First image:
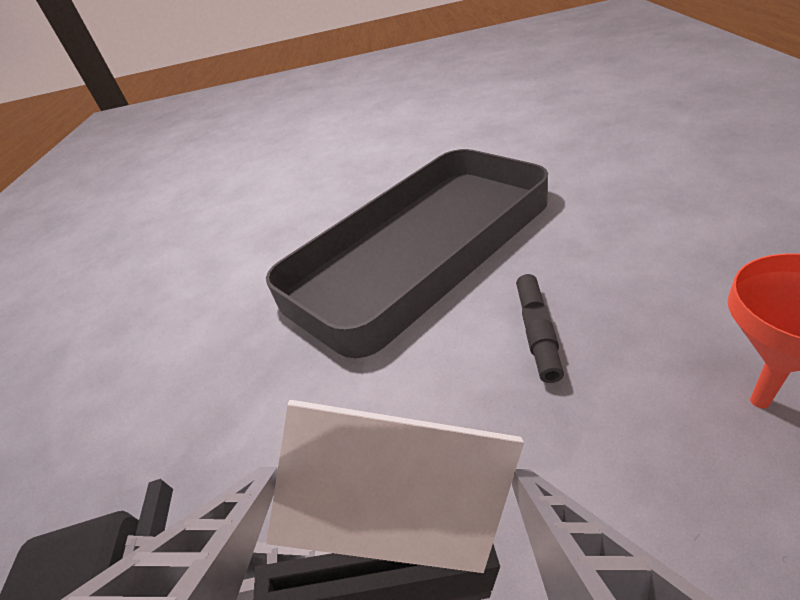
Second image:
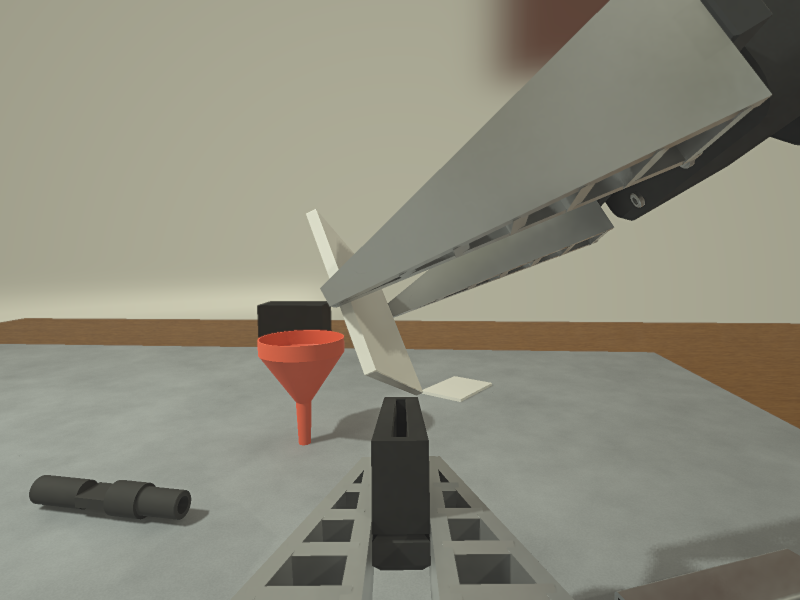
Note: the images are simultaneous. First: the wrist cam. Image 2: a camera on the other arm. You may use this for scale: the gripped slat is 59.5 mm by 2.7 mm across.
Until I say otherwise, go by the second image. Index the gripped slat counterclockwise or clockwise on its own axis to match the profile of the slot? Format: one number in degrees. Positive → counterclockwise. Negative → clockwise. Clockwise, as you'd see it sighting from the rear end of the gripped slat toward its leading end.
10
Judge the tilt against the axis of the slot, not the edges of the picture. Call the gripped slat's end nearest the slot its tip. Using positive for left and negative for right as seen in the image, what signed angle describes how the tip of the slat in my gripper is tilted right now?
-20°
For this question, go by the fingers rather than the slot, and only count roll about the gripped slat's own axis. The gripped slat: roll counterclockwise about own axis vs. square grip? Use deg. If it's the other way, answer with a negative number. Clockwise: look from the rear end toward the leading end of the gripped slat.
2
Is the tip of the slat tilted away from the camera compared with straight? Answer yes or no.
no
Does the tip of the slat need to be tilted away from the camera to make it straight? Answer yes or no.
yes
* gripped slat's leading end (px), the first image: (377, 555)
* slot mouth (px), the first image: (378, 566)
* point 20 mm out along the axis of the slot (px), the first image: (376, 533)
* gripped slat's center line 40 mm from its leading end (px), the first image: (406, 427)
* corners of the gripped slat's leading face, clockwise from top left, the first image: (268, 537), (481, 565), (483, 573), (266, 544)
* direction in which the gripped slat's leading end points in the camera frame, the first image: [-0.20, 0.94, 0.27]
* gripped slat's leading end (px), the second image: (400, 386)
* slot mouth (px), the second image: (400, 413)
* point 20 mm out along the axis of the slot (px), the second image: (399, 338)
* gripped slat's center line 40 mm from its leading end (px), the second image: (351, 260)
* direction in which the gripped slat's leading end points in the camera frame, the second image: [0.36, 0.87, -0.32]
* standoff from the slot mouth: 7.2 mm
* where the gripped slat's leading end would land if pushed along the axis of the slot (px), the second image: (400, 413)
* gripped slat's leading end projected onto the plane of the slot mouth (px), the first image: (377, 566)
